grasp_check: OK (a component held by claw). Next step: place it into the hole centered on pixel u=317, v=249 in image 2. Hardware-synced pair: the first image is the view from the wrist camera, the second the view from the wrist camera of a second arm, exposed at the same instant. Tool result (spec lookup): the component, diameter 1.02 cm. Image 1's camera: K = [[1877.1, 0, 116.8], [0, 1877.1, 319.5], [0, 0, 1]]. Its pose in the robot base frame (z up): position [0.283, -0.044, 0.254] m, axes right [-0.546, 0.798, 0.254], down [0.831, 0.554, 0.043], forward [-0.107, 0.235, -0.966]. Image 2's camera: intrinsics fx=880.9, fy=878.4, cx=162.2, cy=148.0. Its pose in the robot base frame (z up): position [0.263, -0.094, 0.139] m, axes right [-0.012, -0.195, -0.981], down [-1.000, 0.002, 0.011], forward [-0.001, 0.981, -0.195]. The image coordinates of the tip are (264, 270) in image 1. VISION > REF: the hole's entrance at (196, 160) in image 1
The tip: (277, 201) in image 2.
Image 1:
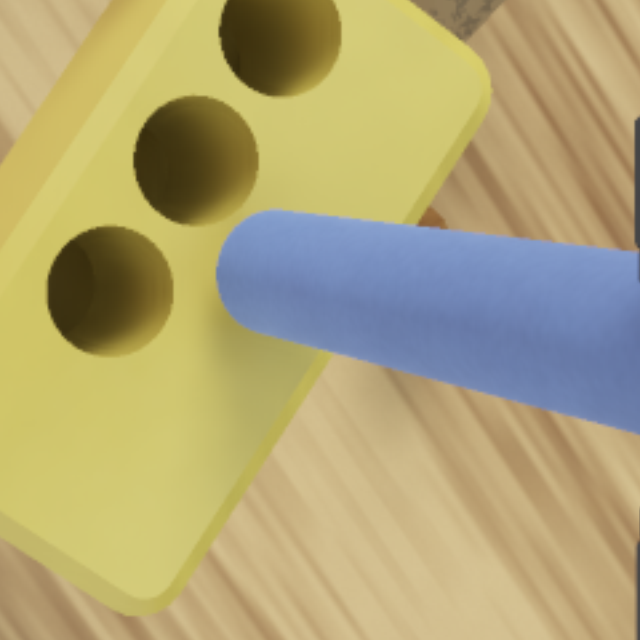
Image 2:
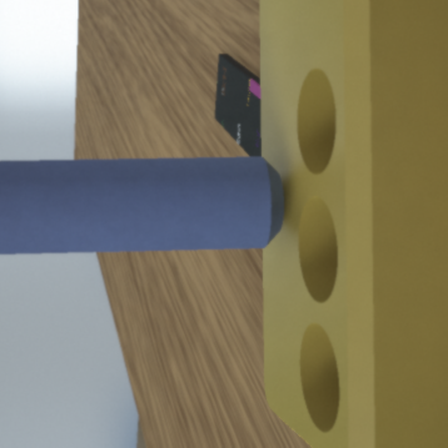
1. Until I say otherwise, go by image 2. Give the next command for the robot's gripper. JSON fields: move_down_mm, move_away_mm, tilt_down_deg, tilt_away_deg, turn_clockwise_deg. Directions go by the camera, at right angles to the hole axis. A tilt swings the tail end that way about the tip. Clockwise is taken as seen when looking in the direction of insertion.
{"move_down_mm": 5.1, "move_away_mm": -9.3, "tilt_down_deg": 1, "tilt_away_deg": -7, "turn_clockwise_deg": 0}
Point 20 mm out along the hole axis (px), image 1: (278, 149)
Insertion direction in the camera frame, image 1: [-0.25, -0.04, 0.97]
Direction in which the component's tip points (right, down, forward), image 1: [-0.35, -0.11, 0.93]
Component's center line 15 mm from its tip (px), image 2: (143, 204)
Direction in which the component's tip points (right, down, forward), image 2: [1.00, -0.01, 0.08]
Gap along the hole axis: 0.8 mm
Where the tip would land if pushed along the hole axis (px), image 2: (284, 201)
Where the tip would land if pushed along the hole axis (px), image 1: (261, 270)
